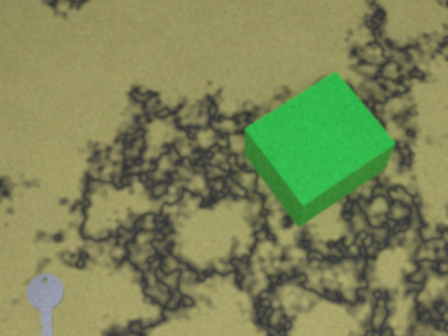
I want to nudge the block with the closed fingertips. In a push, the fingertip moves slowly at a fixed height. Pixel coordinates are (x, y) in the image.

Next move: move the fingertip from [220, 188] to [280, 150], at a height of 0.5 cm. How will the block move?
It slides, and turns clockwise by about 15° (seen from above).
